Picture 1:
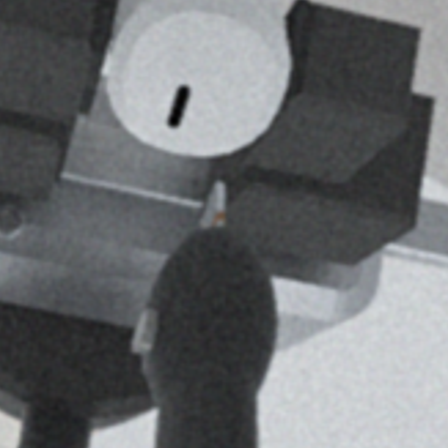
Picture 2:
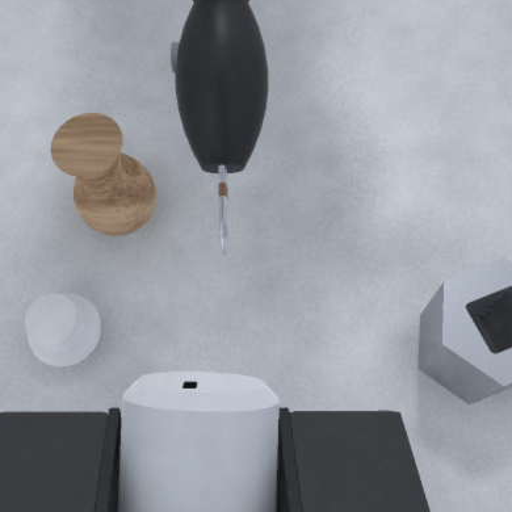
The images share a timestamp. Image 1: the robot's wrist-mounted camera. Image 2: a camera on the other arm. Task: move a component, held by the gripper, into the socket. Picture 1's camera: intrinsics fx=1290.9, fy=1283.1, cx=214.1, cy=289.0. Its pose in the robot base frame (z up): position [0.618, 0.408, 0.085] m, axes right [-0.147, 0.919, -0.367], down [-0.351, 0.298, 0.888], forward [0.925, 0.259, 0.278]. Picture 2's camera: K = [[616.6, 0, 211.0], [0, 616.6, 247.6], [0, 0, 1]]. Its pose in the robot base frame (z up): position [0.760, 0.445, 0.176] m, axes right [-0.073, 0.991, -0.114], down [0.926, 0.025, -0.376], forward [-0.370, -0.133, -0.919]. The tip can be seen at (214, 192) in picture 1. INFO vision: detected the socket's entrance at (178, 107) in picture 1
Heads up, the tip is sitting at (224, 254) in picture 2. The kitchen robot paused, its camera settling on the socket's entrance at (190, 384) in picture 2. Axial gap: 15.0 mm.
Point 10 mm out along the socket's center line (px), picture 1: (179, 158)
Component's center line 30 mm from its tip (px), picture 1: (206, 404)
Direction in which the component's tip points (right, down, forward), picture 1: [0.02, -0.60, 0.80]
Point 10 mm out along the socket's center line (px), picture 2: (193, 296)
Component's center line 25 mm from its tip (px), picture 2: (221, 43)
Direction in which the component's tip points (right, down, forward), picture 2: [0.01, 1.00, -0.06]
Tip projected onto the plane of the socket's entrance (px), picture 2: (219, 385)
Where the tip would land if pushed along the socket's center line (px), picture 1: (210, 113)
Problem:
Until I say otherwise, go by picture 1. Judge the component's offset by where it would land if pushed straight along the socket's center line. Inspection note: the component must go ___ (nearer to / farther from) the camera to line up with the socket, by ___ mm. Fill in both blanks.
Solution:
Nearer to, 0.8 mm
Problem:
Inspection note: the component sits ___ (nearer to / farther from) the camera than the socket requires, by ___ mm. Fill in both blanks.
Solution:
Farther from, 0.8 mm
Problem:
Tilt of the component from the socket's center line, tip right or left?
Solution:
Right
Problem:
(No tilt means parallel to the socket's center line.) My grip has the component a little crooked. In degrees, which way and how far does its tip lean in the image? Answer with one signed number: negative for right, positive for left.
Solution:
-2°
